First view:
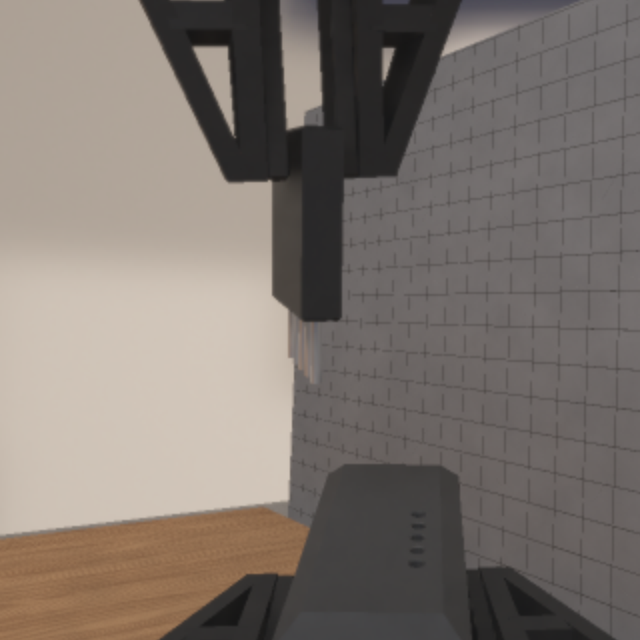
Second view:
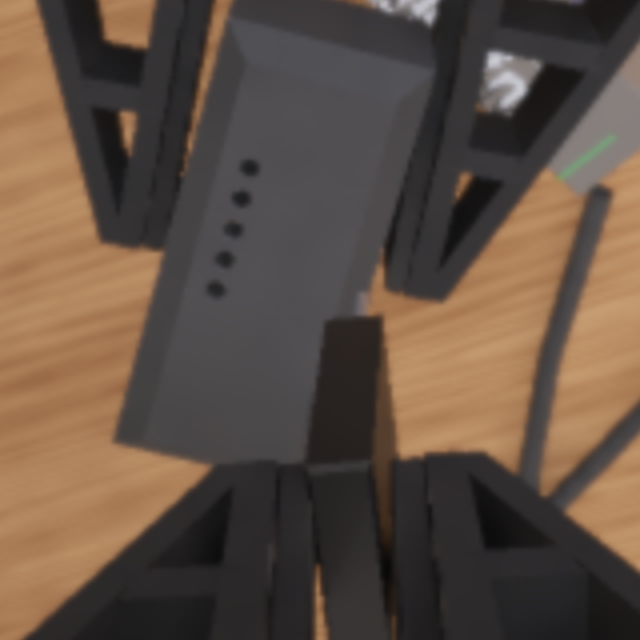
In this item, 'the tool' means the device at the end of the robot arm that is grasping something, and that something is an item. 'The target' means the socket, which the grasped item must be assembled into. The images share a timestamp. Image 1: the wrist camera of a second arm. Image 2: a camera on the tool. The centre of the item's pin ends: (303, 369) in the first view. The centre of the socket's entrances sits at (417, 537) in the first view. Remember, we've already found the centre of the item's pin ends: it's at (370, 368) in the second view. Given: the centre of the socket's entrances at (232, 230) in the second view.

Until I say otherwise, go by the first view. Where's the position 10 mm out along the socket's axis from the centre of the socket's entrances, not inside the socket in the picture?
(417, 440)

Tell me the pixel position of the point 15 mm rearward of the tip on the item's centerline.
(304, 209)

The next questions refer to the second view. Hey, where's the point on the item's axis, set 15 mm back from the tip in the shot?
(359, 503)

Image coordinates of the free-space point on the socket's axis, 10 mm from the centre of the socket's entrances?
(219, 287)

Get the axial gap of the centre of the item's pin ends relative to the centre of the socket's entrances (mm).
17 mm

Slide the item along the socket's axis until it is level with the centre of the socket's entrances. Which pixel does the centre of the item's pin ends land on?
(371, 259)

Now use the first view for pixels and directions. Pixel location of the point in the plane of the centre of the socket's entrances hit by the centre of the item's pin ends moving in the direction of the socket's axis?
(308, 538)

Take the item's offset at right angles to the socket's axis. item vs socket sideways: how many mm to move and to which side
11 mm, right

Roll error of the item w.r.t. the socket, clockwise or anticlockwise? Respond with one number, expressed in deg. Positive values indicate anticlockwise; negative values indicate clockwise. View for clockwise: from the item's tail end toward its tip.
+22

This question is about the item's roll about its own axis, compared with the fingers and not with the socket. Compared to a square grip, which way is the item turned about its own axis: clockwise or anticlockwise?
Anticlockwise

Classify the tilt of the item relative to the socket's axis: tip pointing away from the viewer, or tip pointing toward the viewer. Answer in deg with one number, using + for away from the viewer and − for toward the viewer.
-1

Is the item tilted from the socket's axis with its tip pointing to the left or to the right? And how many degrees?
Left, 2 deg

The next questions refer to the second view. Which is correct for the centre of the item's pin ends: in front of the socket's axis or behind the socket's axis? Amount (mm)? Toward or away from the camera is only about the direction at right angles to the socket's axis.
Behind, 1 mm

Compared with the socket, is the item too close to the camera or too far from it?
Too far
